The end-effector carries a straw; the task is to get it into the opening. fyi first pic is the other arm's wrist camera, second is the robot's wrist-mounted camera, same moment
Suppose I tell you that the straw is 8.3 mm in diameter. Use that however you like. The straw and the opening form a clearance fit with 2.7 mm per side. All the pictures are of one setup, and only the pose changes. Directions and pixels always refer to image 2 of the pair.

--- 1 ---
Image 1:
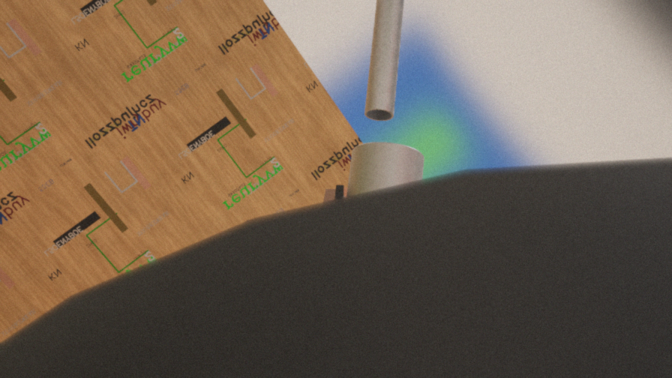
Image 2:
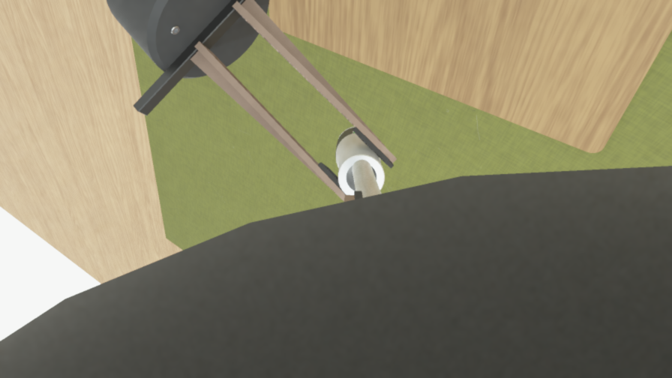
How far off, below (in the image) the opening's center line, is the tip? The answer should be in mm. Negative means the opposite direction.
-5.8
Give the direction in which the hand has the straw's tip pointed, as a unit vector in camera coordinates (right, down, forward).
[-0.01, -0.23, 0.97]

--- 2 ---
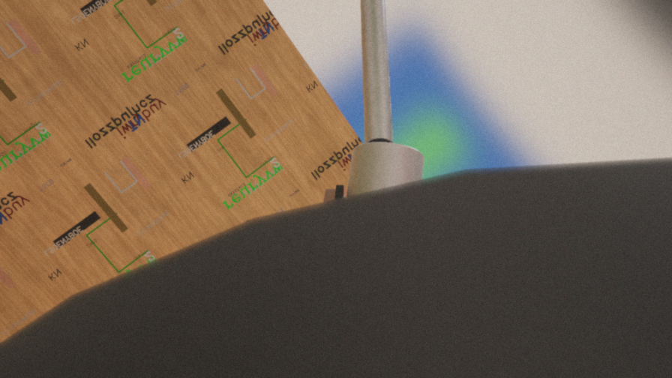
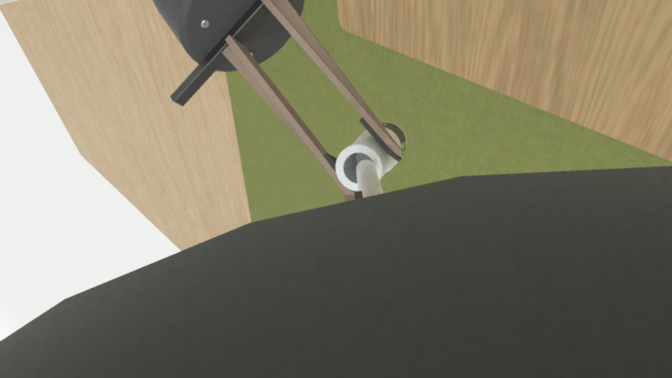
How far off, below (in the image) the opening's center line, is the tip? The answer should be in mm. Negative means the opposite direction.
-0.3
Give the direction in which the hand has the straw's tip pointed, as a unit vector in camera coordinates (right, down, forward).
[0.02, -0.23, 0.97]

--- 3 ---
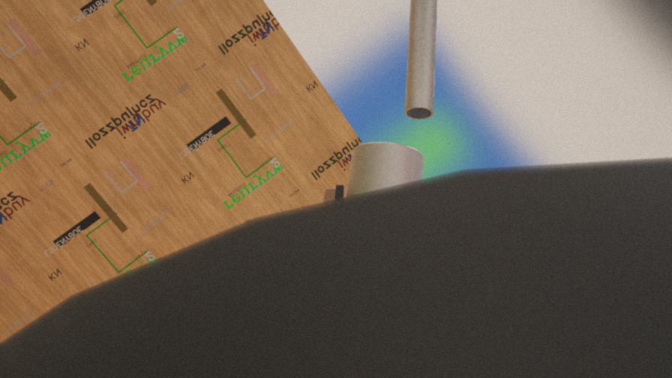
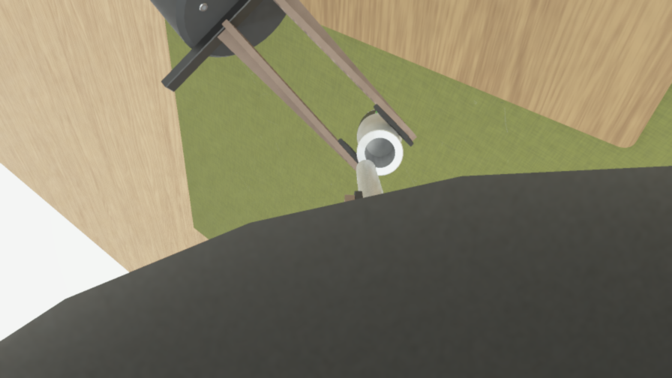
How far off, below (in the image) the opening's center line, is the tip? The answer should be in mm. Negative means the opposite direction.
4.9
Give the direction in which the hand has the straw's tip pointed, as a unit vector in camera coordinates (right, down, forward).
[0.02, -0.23, 0.97]
